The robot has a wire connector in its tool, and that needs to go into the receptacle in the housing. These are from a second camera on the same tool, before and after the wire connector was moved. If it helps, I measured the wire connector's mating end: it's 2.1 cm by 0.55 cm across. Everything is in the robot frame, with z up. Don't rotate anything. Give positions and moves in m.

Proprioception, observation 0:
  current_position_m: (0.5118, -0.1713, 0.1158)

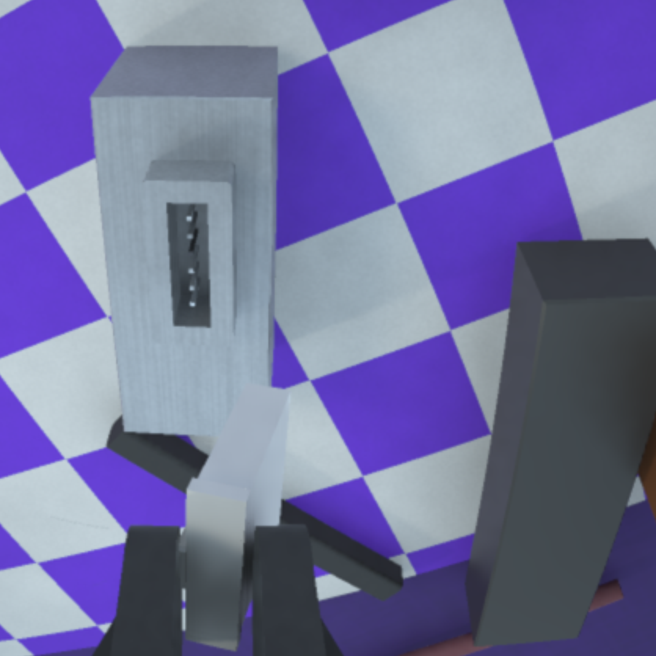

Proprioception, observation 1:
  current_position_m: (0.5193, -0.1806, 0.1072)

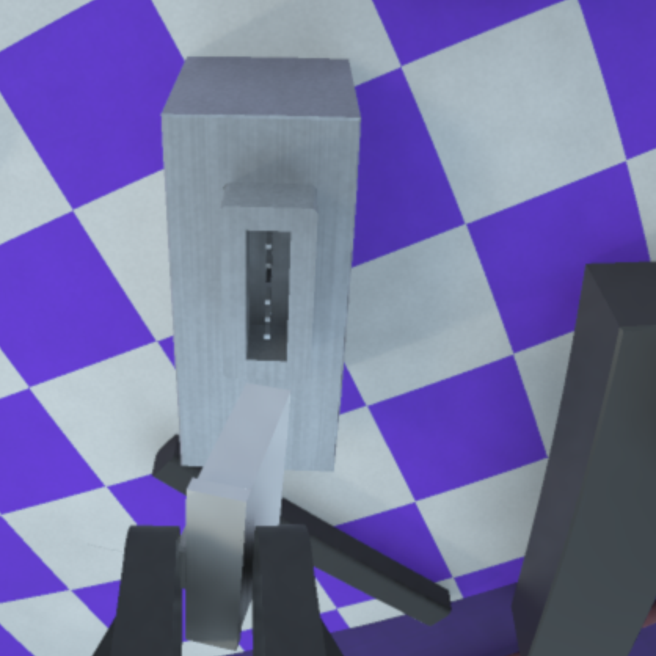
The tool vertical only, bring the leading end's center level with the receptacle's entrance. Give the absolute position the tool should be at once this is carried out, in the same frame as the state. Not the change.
(0.5193, -0.1806, 0.0868)
